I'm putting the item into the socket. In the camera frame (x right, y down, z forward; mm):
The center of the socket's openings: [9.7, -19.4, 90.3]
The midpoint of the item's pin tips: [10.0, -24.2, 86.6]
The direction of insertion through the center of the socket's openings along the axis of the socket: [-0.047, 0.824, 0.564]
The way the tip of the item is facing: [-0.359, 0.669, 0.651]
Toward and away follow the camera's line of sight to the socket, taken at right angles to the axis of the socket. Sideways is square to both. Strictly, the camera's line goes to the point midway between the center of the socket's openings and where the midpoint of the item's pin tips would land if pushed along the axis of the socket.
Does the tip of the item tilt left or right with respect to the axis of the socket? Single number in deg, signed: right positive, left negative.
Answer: -19.5

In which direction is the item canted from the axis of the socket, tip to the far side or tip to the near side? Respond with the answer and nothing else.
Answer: Far side

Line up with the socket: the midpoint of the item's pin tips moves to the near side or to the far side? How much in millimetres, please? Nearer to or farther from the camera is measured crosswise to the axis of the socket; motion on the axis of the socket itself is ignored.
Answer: 0.4 mm to the far side
